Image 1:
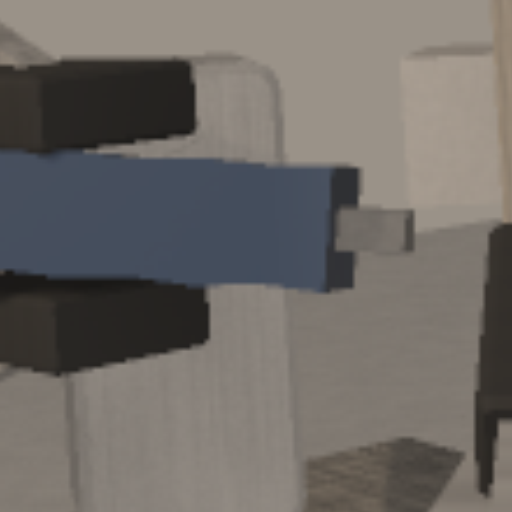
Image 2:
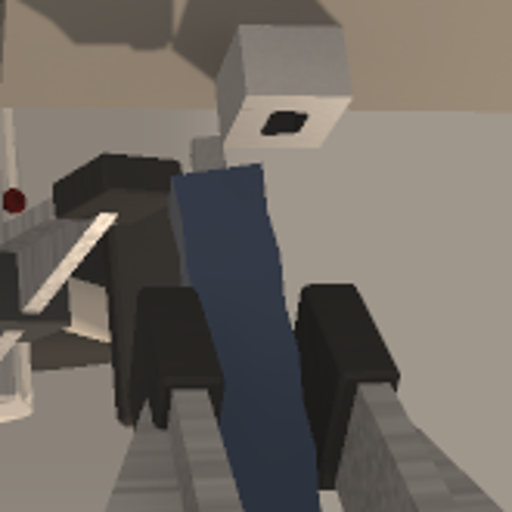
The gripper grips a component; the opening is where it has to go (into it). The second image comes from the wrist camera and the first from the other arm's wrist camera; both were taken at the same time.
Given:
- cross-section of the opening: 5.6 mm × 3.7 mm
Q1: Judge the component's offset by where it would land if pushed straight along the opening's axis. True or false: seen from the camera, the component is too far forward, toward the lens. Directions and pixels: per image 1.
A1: True
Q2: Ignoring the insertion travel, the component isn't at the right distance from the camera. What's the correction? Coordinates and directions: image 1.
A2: Move it farther from the camera.
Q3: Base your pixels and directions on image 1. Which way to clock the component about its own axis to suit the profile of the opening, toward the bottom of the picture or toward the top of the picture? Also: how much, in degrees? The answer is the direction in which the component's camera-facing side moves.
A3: Unclear from this view: somewhere between 19.0° up and 13.0° down. A closer look or another angle would help.
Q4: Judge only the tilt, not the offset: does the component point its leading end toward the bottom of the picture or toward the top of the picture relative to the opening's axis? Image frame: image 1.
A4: down
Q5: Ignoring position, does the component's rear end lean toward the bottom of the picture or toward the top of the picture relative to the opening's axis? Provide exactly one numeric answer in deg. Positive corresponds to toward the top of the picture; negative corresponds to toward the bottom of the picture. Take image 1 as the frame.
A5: +5.6
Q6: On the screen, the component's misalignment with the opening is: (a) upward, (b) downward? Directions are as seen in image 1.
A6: (b) downward
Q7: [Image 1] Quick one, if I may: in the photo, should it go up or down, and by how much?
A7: Up, 8 mm
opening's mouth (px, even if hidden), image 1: (419, 123)
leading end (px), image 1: (409, 231)
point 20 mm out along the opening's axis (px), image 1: (160, 135)
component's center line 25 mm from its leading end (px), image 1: (77, 213)
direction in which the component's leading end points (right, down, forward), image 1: [1.00, 0.05, -0.08]
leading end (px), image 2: (205, 144)
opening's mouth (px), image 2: (285, 123)
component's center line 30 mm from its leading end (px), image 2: (255, 428)
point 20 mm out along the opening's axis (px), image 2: (305, 313)
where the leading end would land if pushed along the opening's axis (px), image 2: (204, 142)
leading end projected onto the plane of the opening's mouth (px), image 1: (414, 231)
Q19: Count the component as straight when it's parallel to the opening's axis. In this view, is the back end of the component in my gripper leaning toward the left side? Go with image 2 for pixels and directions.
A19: No
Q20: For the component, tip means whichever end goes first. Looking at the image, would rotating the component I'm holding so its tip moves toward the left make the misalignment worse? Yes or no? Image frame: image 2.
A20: Yes
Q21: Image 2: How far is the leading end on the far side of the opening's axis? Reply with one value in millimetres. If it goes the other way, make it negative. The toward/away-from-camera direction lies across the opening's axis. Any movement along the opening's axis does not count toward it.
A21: +3
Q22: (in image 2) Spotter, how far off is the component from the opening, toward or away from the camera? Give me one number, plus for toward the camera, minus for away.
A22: -3 mm
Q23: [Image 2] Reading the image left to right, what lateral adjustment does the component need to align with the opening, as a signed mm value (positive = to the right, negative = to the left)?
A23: +8 mm
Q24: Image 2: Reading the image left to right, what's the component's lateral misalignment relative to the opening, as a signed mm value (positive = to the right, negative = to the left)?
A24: -8 mm
